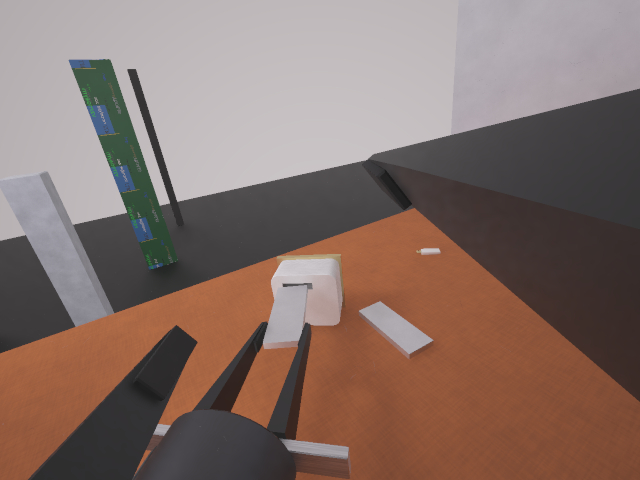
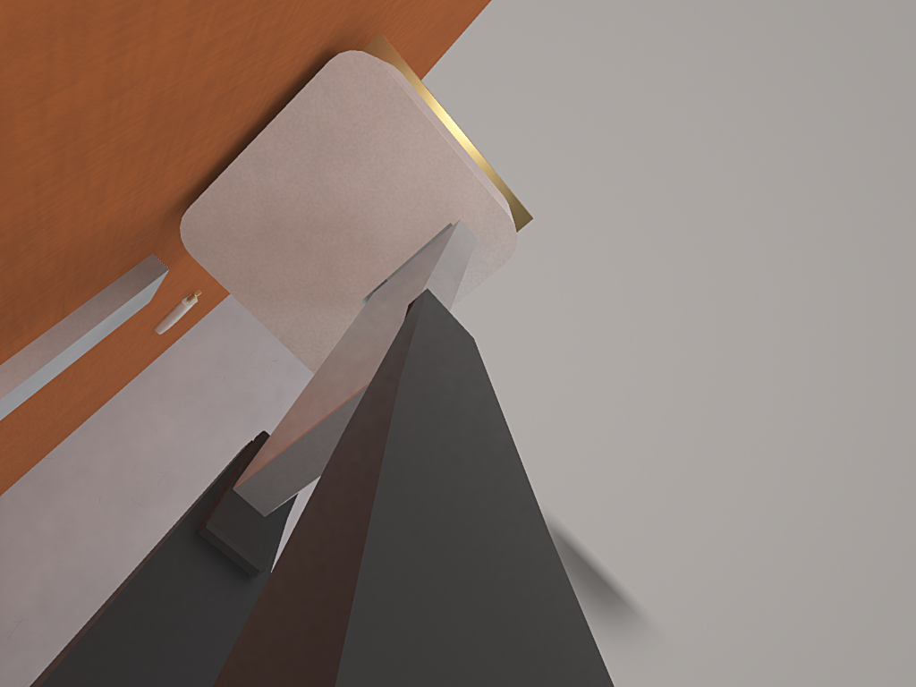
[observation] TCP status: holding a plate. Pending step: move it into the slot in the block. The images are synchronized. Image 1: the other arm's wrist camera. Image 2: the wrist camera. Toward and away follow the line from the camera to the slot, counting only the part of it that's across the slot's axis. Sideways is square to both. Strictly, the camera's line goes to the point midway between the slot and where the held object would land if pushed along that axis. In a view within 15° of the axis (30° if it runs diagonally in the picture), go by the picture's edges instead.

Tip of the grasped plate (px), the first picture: [293, 288]
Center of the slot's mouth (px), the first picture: [297, 286]
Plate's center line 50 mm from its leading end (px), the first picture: [287, 320]
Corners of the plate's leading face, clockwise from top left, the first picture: [277, 287], [307, 284], [308, 290], [279, 292]
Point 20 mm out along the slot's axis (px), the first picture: [293, 297]
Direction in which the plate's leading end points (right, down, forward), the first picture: [0.02, -0.40, 0.92]
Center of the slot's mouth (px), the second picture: [414, 274]
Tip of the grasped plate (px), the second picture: [423, 266]
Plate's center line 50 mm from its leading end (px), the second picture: [372, 355]
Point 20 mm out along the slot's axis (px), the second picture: [406, 296]
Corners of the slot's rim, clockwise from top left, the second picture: [360, 301], [450, 222], [470, 245], [380, 322]
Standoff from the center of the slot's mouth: 3.5 mm
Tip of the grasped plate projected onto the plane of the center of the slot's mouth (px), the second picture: [425, 263]
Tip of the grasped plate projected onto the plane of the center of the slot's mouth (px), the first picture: [293, 286]

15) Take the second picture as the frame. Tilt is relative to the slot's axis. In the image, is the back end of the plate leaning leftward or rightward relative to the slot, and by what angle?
Leftward, 4°

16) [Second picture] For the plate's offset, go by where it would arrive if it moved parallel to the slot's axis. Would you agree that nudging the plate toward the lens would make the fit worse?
Yes

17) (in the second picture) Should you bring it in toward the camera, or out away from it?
Out away from it

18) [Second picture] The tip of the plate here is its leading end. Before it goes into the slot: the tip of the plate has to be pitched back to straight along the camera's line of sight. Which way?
Away from the lens

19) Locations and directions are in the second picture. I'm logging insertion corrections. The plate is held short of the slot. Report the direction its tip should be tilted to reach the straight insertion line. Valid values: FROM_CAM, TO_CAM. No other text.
FROM_CAM
